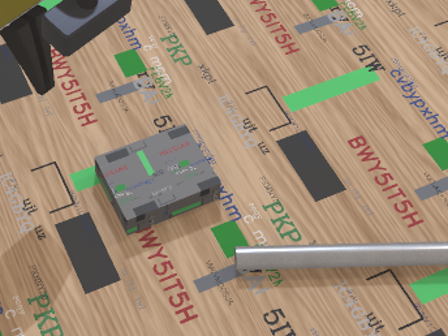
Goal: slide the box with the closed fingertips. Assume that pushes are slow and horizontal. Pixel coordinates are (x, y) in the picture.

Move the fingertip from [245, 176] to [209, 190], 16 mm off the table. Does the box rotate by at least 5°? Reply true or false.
true
